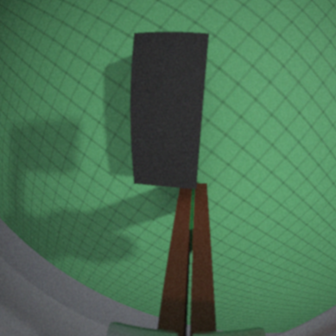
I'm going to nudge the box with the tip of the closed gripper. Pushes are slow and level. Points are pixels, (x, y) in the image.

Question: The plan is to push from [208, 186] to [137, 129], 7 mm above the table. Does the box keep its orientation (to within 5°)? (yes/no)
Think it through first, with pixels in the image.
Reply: In the image, it goes mostly left.
The center of mass is at [171, 108].
The push's line passes below the center of mass.
Pushing left, below the center of mass, turns it clockwise.
Answer: no
